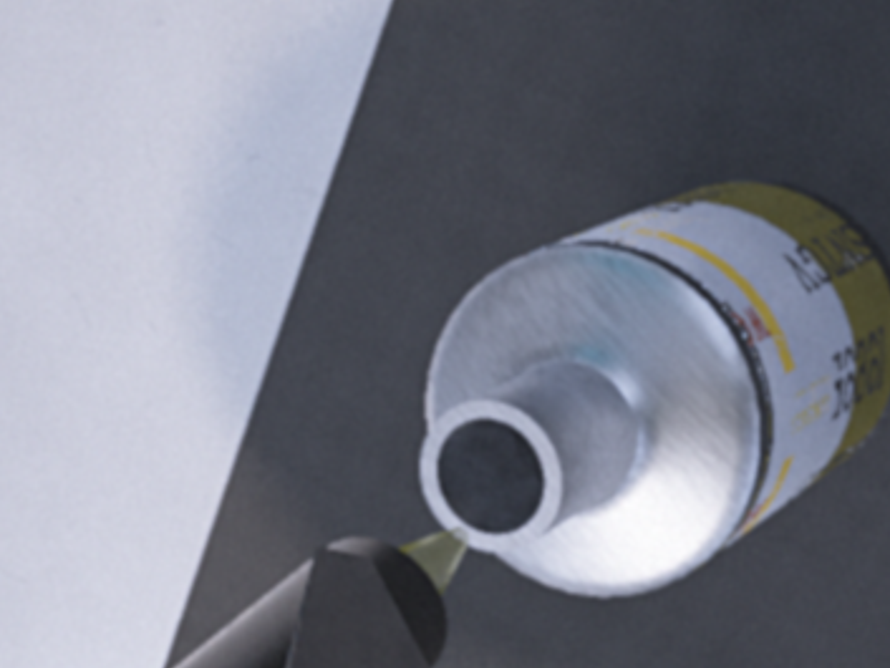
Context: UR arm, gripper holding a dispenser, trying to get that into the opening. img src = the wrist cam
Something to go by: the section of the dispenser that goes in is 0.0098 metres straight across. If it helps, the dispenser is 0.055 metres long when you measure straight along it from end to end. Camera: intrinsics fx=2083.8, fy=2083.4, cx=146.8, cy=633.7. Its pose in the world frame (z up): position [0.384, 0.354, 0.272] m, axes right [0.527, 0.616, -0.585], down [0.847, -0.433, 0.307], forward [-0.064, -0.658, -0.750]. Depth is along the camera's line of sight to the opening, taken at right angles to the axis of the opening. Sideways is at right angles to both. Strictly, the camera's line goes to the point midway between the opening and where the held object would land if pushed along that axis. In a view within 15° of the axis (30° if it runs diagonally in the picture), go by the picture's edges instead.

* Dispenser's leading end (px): [460, 536]
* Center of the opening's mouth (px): [489, 476]
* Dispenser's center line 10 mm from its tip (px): [418, 573]
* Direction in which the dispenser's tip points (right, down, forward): [0.53, -0.40, 0.75]
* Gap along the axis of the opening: 14.8 mm
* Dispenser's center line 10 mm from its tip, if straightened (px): [412, 563]
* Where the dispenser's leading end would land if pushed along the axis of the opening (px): [525, 498]
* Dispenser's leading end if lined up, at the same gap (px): [423, 512]
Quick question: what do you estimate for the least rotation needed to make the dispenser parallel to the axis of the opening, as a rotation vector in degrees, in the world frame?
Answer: [0, -6, 0]
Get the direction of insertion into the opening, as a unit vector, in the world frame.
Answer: [0.00, 0.00, -1.00]
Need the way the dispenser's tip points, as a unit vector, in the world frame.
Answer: [-0.11, 0.01, -0.99]
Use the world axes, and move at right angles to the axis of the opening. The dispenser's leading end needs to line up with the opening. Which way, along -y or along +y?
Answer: -y
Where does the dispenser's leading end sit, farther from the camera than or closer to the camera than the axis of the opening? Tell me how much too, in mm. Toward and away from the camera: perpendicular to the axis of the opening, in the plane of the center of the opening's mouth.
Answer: Closer, 2.5 mm
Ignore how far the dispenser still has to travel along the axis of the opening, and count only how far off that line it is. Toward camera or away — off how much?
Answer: 2.5 mm toward the camera.
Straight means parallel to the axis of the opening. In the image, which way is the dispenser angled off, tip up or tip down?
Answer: Tip up
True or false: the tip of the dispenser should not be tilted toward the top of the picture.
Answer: True
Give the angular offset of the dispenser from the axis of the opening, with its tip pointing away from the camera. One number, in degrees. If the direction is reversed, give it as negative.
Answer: 0
